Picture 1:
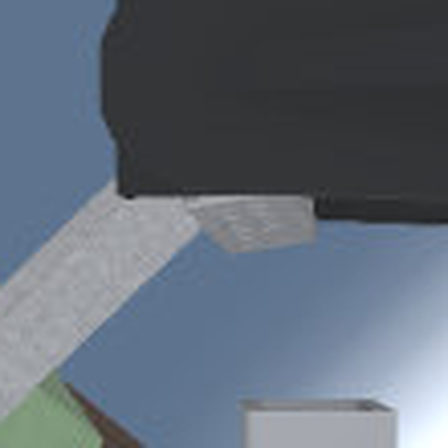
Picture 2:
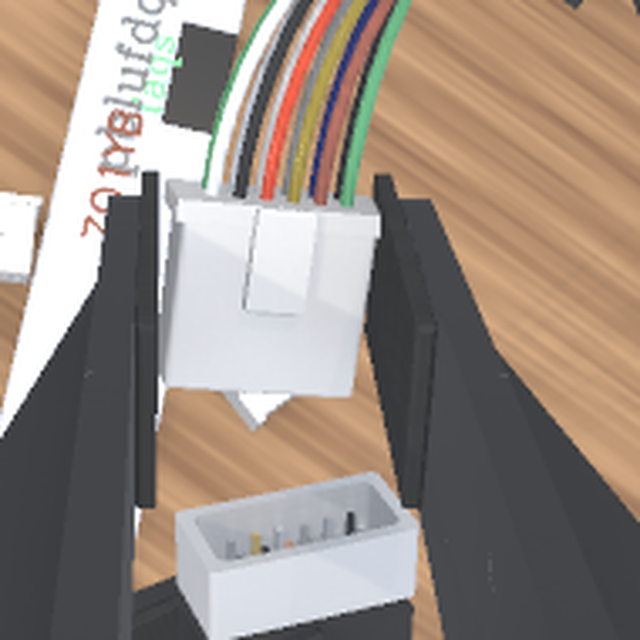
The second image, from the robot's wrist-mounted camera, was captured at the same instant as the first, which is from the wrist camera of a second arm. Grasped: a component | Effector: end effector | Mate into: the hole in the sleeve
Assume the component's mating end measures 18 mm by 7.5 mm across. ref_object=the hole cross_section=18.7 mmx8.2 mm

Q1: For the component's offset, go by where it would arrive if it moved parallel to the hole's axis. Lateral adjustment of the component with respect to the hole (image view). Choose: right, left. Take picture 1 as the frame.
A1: Right
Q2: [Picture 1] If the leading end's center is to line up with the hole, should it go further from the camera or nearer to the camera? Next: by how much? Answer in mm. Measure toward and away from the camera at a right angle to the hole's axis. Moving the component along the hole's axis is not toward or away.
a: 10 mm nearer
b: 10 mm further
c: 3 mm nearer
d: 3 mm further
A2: d
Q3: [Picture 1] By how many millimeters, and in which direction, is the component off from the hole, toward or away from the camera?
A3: 3 mm toward the camera
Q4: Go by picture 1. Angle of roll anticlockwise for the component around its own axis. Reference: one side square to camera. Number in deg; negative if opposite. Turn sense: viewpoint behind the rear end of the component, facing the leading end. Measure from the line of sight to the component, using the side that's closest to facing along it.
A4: -8
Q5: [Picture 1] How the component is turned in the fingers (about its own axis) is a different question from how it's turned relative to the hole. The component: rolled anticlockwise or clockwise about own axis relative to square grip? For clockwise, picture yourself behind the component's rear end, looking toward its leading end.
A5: Anticlockwise
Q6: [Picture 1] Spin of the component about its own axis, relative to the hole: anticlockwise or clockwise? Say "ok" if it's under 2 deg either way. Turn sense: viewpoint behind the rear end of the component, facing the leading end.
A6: Clockwise
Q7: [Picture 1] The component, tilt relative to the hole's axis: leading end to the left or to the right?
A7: Right
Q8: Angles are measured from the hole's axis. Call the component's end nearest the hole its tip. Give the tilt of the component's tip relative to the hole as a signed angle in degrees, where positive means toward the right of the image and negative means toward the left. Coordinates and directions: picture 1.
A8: +7°
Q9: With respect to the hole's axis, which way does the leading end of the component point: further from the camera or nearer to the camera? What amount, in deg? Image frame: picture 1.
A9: 11 deg nearer
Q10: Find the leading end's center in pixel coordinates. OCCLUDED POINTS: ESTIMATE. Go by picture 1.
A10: x=254, y=225
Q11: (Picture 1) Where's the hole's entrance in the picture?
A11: x=314, y=404
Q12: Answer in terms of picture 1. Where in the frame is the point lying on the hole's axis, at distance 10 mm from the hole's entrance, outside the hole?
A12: x=314, y=274
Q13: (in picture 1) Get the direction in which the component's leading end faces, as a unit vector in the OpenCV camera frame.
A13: [0.12, 0.99, -0.06]
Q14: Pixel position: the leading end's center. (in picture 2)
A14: x=251, y=380
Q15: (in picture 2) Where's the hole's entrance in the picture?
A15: x=296, y=520
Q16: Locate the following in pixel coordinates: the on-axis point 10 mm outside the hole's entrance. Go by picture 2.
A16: x=298, y=431
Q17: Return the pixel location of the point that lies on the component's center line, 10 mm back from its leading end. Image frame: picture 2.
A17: x=265, y=278
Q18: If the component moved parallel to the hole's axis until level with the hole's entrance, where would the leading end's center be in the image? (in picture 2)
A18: x=251, y=501
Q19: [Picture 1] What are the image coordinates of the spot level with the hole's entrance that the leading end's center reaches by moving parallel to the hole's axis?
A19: x=253, y=406
